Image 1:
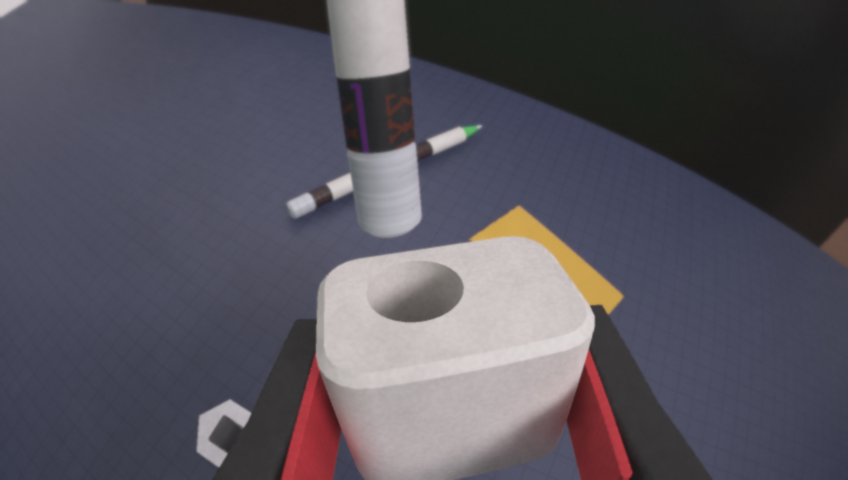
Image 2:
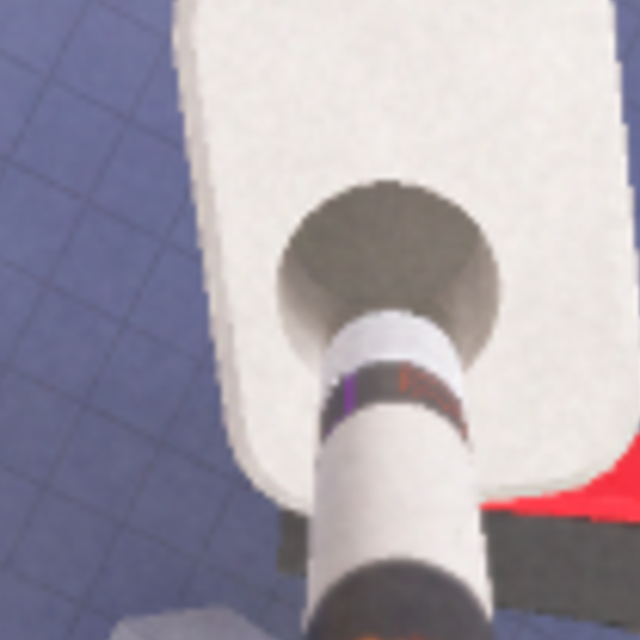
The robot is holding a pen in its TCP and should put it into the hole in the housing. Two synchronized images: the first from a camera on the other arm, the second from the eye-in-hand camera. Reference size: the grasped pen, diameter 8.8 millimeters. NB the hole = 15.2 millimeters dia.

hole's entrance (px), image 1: x=414, y=288
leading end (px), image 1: x=390, y=224
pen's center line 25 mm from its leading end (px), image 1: x=369, y=42
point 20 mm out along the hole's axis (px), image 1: x=403, y=169
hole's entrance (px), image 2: x=388, y=292
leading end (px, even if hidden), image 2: x=390, y=376
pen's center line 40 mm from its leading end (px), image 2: x=398, y=598
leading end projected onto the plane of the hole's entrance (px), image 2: x=388, y=329
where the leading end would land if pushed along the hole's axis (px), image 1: x=398, y=290

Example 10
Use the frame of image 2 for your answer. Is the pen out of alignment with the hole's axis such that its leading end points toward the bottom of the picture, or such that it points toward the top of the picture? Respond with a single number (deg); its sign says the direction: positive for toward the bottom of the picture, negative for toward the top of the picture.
0

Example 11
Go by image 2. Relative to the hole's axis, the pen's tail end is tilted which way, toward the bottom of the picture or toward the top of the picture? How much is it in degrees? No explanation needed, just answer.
0°

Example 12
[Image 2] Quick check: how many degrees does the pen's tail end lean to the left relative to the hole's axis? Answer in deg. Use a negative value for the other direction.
0

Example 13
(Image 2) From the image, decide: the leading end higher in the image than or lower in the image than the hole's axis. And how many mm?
lower, 2.5 mm

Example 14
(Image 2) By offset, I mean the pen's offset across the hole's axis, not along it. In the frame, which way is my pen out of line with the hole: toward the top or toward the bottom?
bottom
